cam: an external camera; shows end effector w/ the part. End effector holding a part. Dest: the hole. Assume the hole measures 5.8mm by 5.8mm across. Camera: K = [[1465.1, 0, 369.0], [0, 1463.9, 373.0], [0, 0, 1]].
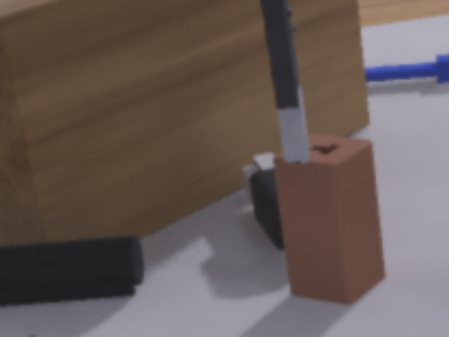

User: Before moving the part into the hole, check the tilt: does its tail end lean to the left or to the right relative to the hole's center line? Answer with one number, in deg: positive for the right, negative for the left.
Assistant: -1.1
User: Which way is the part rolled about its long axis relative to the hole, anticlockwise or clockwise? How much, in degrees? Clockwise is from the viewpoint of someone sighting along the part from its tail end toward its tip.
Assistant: Unclear from this view: somewhere between 24.0° anticlockwise and 65.0° anticlockwise. A closer look or another angle would help.
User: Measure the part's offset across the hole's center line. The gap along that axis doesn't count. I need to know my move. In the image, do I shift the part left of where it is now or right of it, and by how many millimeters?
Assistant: Right of it, 5.5 mm
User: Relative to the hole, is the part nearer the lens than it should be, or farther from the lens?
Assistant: Nearer
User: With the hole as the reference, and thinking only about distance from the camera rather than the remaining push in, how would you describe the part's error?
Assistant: Closer to the camera than the target
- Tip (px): (297, 159)
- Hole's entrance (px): (322, 148)
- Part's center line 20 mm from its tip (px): (283, 66)
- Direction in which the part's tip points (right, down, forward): [0.12, 0.89, 0.45]
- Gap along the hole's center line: 0.2 mm
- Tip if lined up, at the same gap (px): (322, 147)
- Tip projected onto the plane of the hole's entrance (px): (297, 160)
